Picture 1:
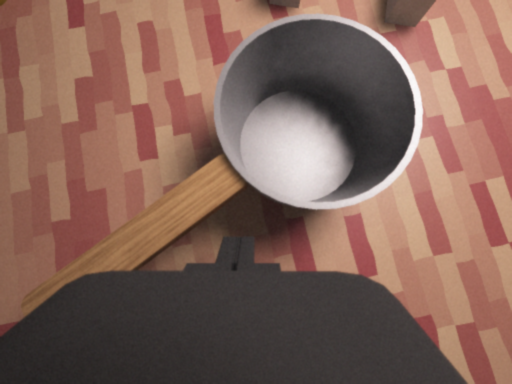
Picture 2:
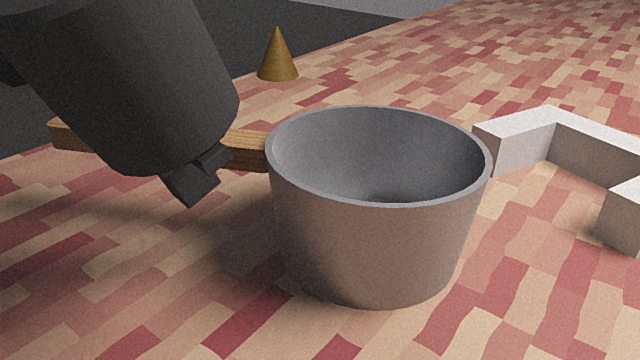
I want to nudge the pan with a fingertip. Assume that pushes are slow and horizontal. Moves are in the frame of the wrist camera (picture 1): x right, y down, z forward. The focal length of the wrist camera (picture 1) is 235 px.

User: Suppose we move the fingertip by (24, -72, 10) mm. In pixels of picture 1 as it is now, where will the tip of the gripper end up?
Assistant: (279, 129)

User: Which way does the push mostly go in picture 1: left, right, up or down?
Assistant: up

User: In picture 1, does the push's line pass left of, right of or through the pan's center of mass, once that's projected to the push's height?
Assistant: Left of it

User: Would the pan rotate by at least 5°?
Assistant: Yes.

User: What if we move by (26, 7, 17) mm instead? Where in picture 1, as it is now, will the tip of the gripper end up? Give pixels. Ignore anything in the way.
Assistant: (282, 257)

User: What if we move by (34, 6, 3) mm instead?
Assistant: (298, 262)

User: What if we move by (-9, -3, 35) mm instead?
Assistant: (229, 235)

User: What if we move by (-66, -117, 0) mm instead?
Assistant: (120, 43)
